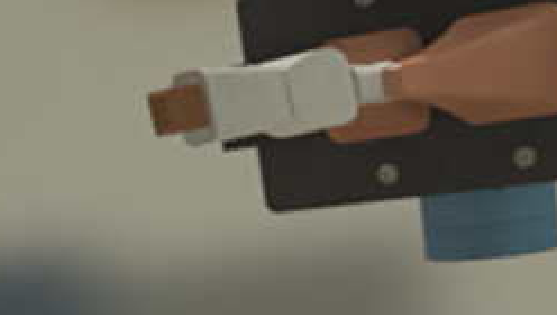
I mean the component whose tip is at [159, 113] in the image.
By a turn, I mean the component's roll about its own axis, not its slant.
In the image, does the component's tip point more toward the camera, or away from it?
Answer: toward
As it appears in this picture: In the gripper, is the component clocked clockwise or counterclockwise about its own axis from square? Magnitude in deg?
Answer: counterclockwise, 4 deg
